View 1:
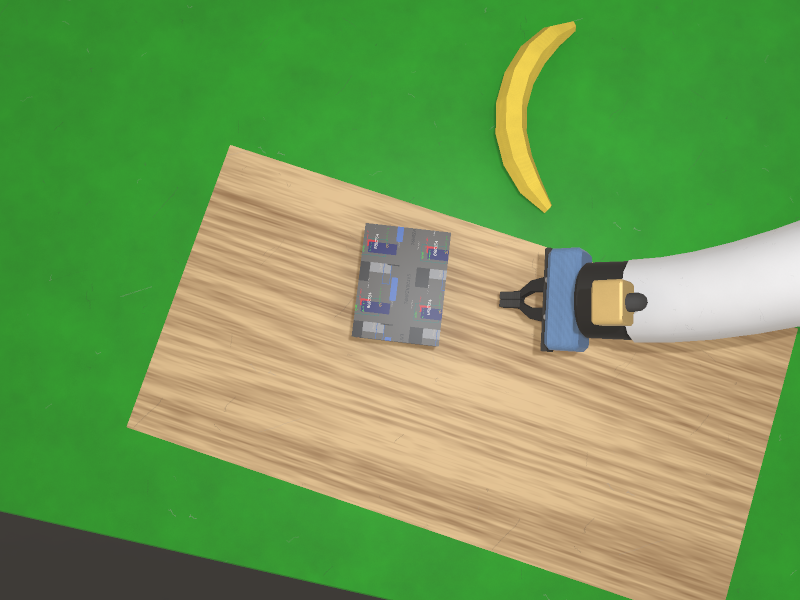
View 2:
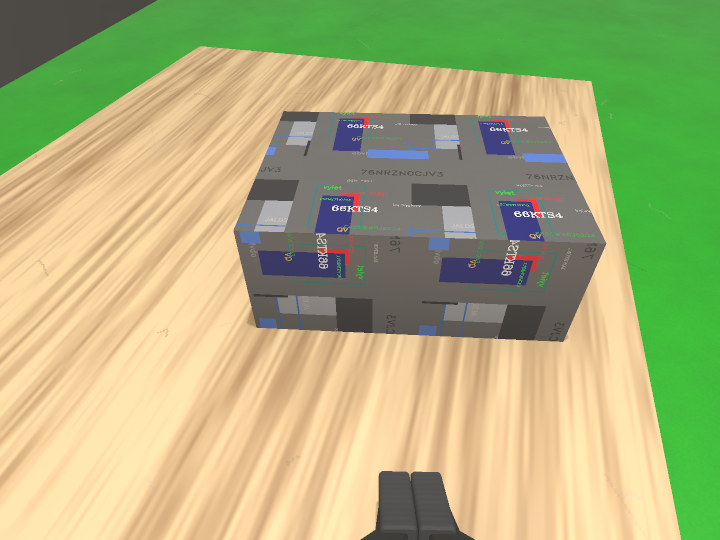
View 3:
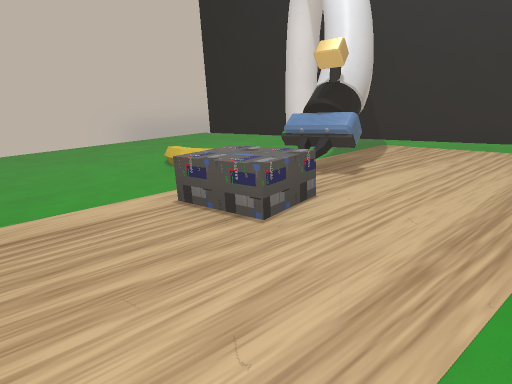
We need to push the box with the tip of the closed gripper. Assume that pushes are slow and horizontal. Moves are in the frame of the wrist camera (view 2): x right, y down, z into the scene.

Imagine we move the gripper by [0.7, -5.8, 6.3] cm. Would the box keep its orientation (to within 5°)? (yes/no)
yes

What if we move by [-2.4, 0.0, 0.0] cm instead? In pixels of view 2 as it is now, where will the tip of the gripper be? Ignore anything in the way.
[310, 494]

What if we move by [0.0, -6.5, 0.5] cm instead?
[407, 229]

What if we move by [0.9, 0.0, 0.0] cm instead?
[445, 494]

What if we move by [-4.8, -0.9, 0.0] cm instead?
[213, 456]
